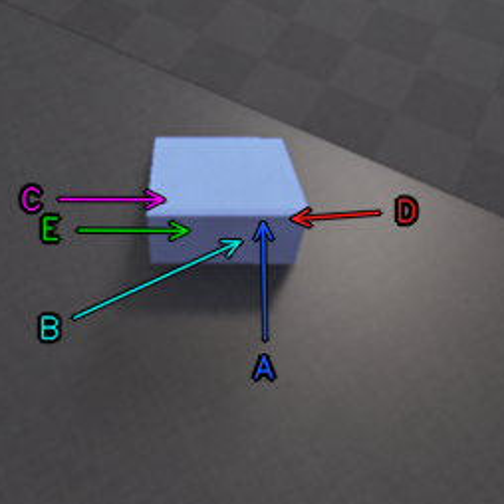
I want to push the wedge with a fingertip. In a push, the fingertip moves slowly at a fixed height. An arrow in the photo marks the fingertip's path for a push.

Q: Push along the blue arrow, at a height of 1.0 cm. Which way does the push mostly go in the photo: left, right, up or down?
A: up

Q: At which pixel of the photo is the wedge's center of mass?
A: (222, 198)

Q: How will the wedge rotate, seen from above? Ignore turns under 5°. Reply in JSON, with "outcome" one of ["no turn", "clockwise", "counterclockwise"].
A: {"outcome": "counterclockwise"}
